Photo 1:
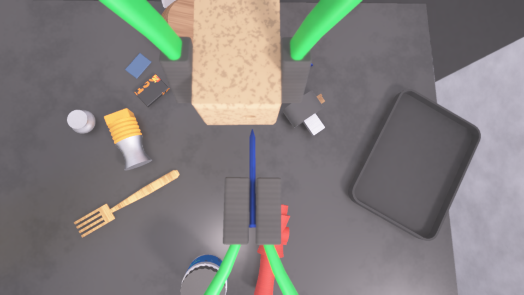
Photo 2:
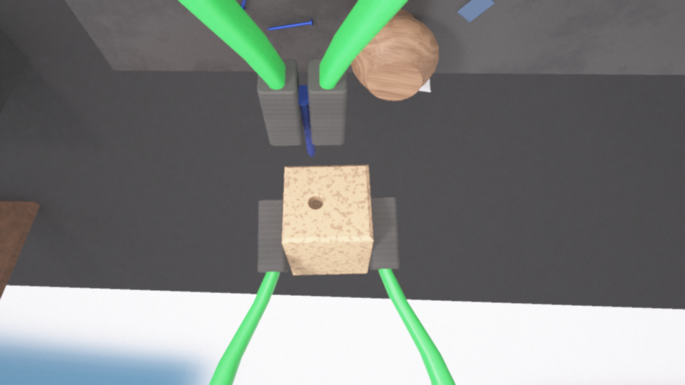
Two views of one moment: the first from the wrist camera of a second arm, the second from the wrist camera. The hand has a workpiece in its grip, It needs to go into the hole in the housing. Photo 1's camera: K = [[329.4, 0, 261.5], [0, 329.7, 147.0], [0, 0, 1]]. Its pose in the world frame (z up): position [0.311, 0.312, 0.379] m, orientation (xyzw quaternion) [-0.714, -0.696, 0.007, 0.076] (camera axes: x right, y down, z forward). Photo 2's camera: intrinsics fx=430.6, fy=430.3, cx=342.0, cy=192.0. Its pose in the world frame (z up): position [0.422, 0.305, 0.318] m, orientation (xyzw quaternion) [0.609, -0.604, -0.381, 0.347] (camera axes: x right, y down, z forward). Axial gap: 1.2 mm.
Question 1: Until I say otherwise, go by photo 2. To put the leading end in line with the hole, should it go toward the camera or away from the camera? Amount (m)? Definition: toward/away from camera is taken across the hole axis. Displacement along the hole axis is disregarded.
Toward, 0.018 m
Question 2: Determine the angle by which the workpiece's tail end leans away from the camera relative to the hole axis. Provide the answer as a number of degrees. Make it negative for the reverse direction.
-8
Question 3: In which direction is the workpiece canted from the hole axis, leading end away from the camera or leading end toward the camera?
Away
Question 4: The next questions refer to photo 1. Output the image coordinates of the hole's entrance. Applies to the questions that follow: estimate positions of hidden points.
(248, 117)
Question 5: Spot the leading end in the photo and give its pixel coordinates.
(252, 128)
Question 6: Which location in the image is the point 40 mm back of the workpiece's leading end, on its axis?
(252, 218)
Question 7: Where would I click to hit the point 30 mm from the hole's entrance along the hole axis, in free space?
(249, 192)
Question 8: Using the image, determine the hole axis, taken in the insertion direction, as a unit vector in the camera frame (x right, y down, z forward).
[-0.01, -0.99, 0.14]
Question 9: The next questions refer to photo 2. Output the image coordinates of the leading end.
(312, 156)
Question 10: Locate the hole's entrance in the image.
(315, 201)
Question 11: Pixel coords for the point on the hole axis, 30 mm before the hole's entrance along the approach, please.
(310, 158)
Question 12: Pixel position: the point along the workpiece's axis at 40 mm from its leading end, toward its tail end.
(304, 100)
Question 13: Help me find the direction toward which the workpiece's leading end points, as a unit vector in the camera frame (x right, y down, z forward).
[-0.01, 0.33, 0.94]
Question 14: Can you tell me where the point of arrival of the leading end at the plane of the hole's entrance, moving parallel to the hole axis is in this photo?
(312, 158)
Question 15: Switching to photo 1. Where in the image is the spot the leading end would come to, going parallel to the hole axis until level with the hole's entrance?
(252, 126)
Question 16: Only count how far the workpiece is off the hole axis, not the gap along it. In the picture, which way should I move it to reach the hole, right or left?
left
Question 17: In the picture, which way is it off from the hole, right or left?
right
